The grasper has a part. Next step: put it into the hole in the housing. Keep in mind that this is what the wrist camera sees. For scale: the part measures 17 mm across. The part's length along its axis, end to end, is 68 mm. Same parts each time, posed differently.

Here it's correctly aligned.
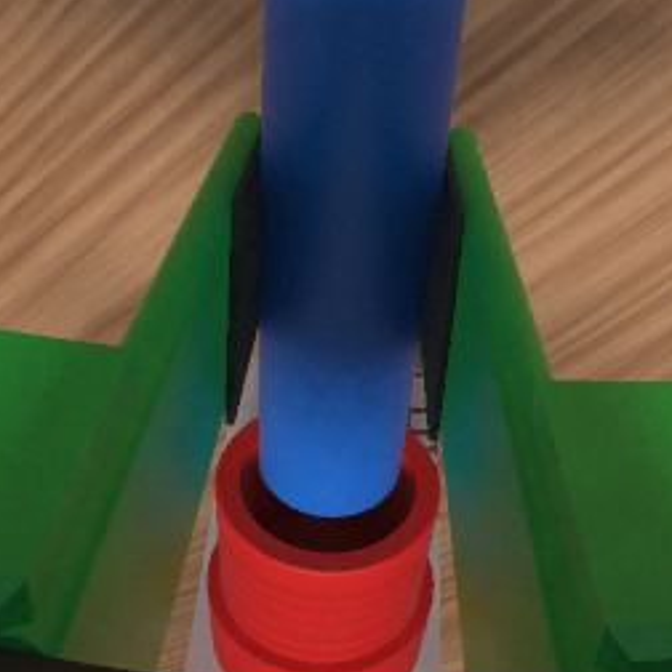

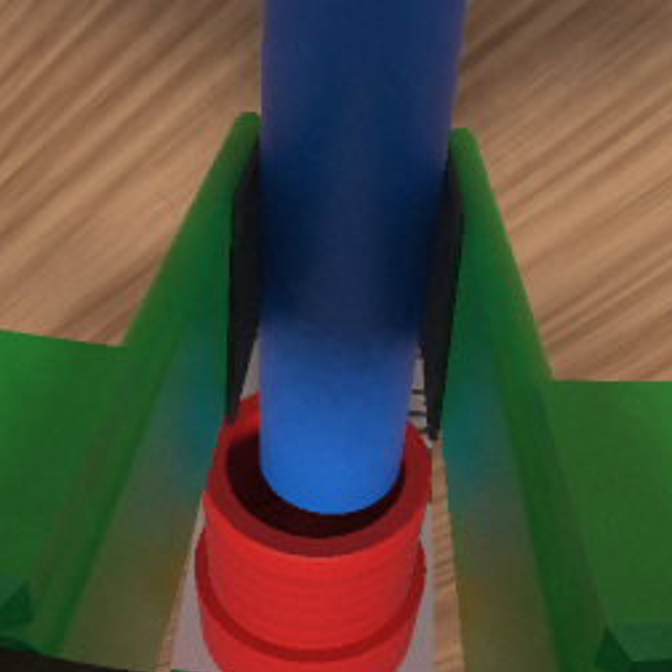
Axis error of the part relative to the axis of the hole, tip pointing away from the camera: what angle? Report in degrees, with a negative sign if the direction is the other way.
0
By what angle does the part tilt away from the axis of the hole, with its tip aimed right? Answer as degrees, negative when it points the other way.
0
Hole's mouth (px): (316, 463)

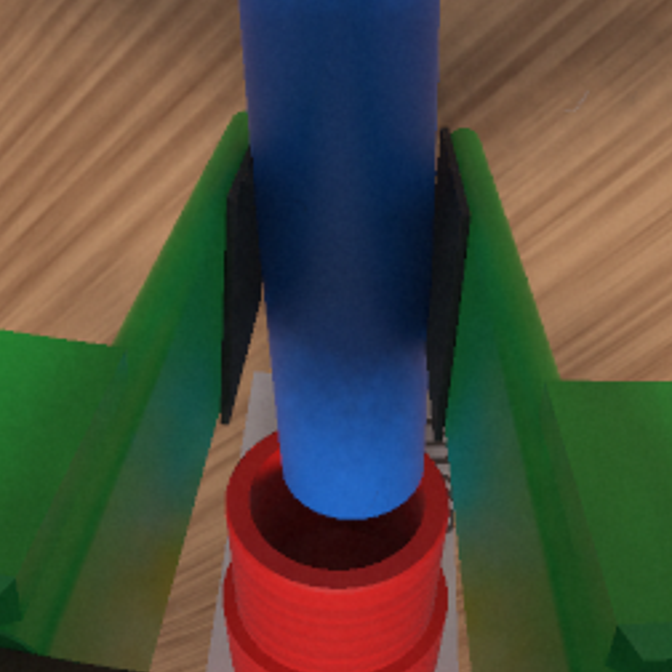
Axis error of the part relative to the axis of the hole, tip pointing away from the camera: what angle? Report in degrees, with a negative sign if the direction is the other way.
0
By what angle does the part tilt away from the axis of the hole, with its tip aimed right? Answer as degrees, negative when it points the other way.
+2
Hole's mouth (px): (337, 498)

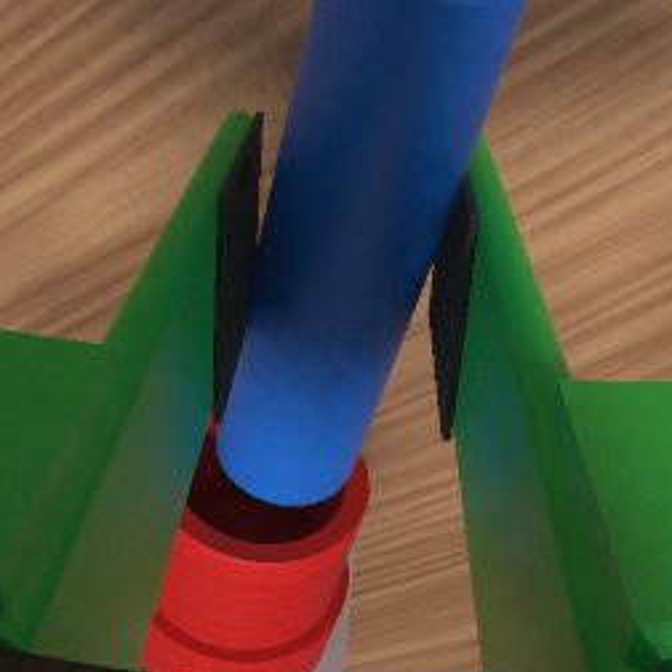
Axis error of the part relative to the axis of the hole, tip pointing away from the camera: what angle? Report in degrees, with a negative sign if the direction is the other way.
+2
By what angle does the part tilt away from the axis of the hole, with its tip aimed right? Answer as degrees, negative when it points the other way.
-1
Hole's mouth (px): (260, 471)

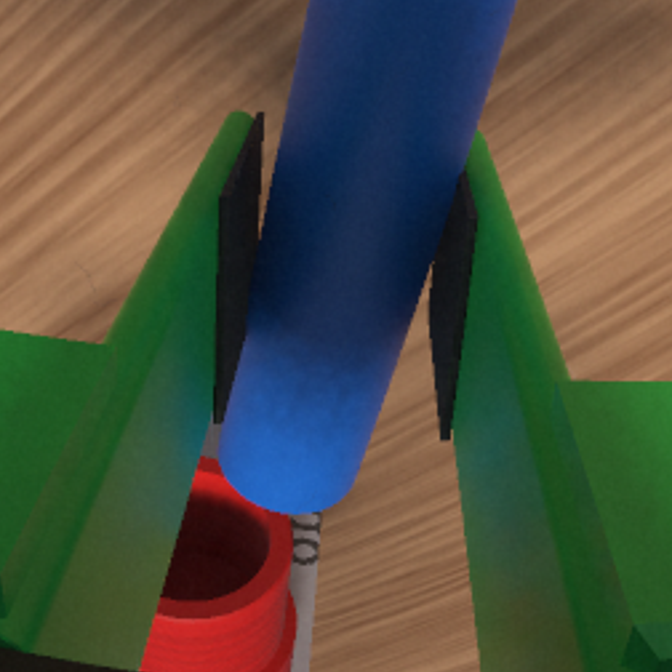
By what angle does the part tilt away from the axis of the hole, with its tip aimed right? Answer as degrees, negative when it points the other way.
-6
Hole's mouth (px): (189, 533)

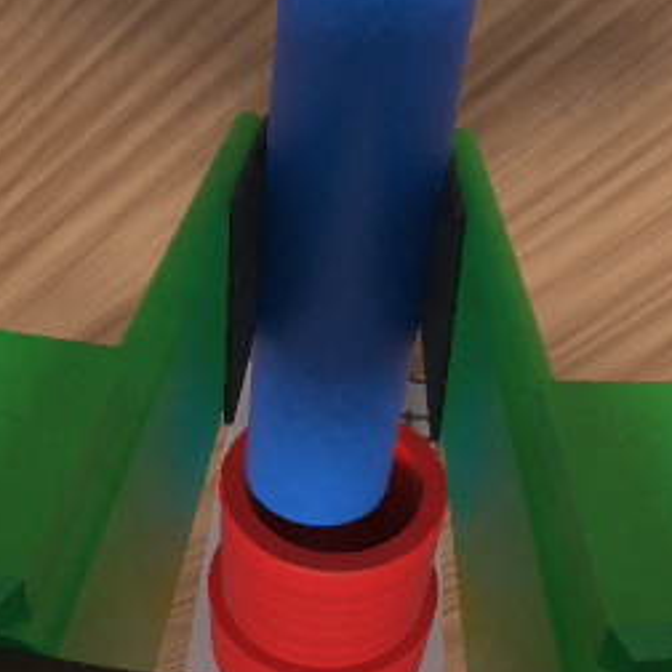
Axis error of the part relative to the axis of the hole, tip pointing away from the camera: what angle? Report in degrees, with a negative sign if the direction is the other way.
-3
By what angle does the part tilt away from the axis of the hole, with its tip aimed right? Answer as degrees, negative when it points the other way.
-2
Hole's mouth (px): (334, 481)

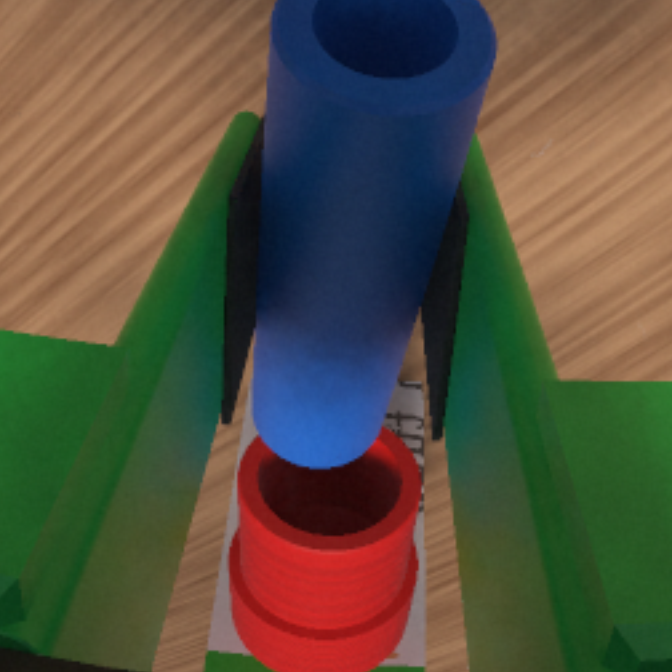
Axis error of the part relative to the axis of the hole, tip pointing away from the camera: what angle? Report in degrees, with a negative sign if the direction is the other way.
+17
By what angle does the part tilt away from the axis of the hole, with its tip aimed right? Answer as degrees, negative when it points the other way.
-3
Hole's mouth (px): (329, 477)

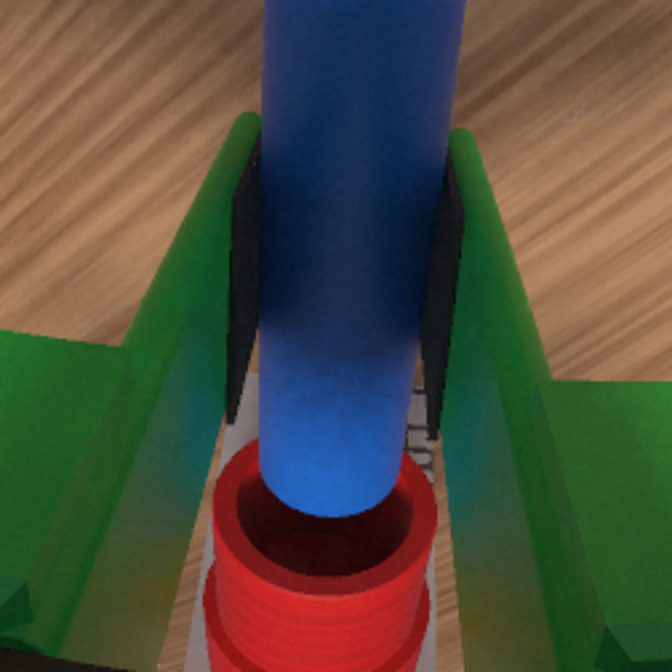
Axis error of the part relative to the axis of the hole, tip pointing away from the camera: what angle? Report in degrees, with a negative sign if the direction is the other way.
0
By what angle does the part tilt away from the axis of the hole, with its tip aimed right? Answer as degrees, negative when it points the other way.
0
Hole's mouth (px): (325, 504)
